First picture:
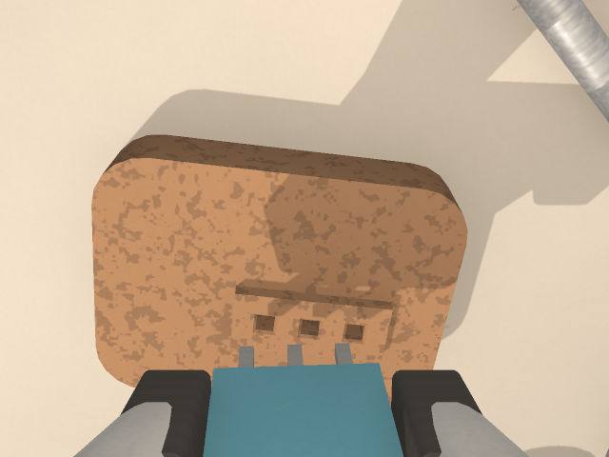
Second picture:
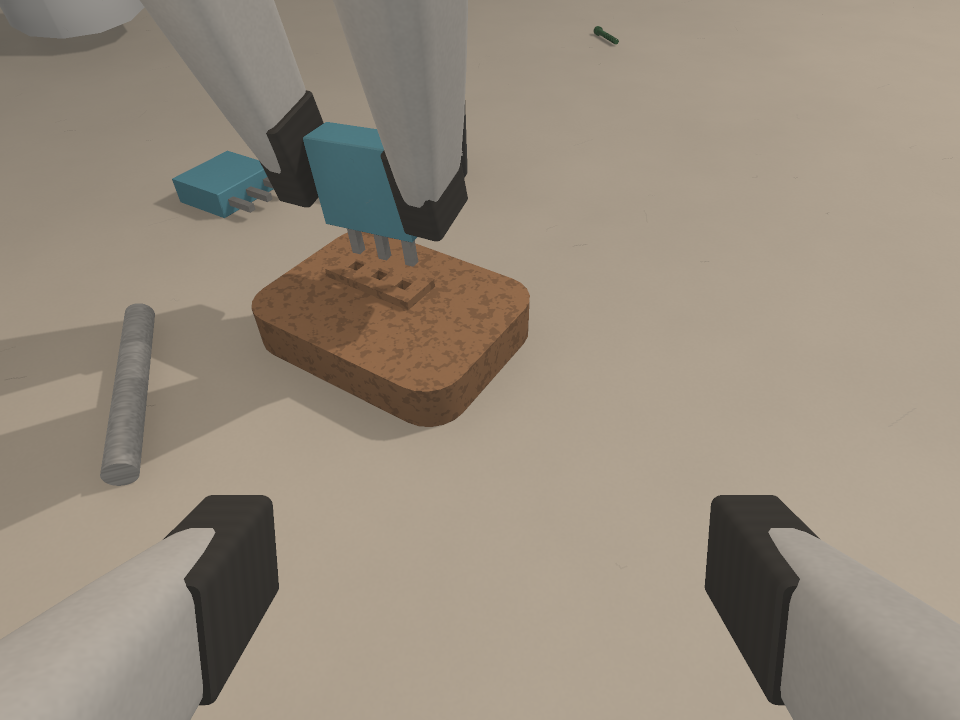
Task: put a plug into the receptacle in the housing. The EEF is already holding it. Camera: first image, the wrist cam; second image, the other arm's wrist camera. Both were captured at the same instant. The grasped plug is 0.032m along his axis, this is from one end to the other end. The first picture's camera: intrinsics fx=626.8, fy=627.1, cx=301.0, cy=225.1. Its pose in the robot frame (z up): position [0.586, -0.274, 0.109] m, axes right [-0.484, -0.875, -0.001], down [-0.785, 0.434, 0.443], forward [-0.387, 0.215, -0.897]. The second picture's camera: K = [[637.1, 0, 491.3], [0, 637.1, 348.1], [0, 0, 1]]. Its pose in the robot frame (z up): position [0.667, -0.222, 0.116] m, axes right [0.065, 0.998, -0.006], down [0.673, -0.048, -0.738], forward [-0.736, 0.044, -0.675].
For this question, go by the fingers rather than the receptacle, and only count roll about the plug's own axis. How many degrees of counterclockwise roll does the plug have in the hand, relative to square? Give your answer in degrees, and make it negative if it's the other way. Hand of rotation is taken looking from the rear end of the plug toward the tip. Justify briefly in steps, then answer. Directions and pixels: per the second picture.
Across its tip, its midline runs from (355, 250) to (416, 264)
Square in the fingers, that would run from (355, 250) to (415, 264)
So it's rolled about 0°
=> 0
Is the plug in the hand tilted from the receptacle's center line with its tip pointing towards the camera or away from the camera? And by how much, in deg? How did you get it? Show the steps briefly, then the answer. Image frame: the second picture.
If it were straight, the plug would be seen about 56° from end-on
It's seen about 57° from end-on
Its rear end leans 57 - 56 = 1° away from the camera, so its tip points towards the camera
=> 1 deg towards
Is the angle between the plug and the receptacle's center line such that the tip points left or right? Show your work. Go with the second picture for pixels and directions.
Tip at (385, 257)
30 mm back along its center line: (361, 145)
If it were straight, that would be at (369, 145)
The difference has a component of 7.3 px left
At about 4.52 px/mm, that's 7.3 / 4.52 = 1.6 mm
Its rear end leans asin(1.6 / 30) = 3° that way, so its tip points right
=> right
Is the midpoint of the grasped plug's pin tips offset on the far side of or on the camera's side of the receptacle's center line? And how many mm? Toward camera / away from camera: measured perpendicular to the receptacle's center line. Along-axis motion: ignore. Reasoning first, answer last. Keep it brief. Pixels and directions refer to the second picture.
The second picture: tip at (385, 257), receptacle at (379, 273)
The first picture: tip at (294, 350), receptacle at (310, 329)
Let g be the gap along the axis, d the offset away from the second picture's camera, and s the offset to the right in the second picture
s ≈ 2.1 mm
In the second picture it looks 4.0 mm out along the axis: 0.82 g + 0.57 d = 4.0
In the first picture it looks -2.7 mm across the axis (right is positive): 0.59 d - 0.81 s = -2.7
Solving: g = 6.1 mm, d = -1.7 mm
=> 1.7 mm to the camera's side
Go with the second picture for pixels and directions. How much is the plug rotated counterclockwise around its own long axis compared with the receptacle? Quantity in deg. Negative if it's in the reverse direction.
7
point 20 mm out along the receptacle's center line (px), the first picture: (311, 408)
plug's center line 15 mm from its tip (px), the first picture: (298, 412)
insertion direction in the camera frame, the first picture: [0.00, -0.44, 0.90]
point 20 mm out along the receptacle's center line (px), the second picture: (368, 206)
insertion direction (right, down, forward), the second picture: [0.01, 0.74, 0.68]
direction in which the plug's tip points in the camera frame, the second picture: [0.06, 0.74, 0.67]
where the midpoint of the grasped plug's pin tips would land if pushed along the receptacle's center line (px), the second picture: (387, 276)
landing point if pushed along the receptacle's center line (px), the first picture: (294, 329)
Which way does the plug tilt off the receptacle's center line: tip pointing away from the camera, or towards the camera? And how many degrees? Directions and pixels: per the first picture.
1 deg away
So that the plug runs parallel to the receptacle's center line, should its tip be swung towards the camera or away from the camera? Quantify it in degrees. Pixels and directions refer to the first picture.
1 deg towards
